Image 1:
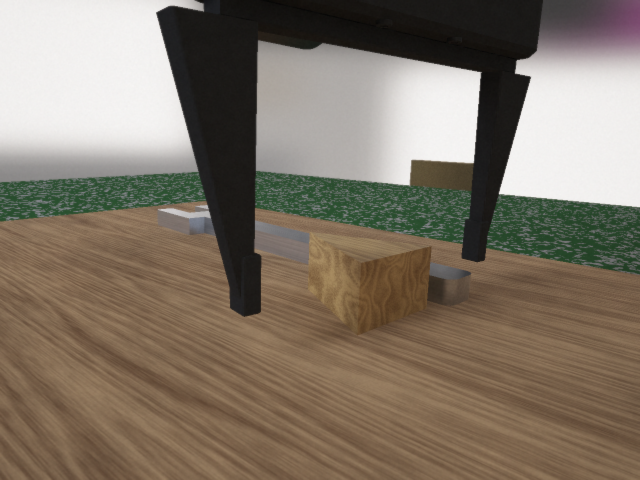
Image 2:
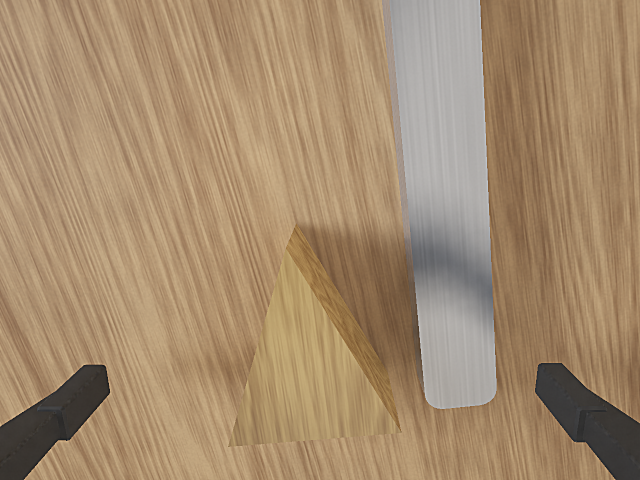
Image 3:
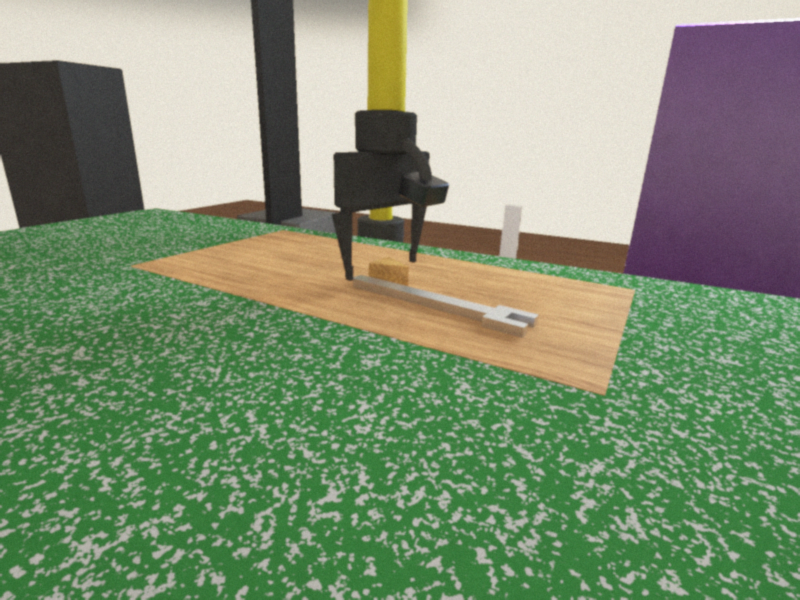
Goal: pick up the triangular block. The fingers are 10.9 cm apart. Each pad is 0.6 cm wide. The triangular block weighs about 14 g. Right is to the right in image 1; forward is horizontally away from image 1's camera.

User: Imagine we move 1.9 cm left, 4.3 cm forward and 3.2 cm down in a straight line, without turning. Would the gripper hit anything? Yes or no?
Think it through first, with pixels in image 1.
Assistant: Path of the gripper's tip: [381, 280] to [325, 316]
Height above the table: 1.3 cm to -1.9 cm
After 2.4 cm, a finger hits the table at [439, 273].
Answer: Yes
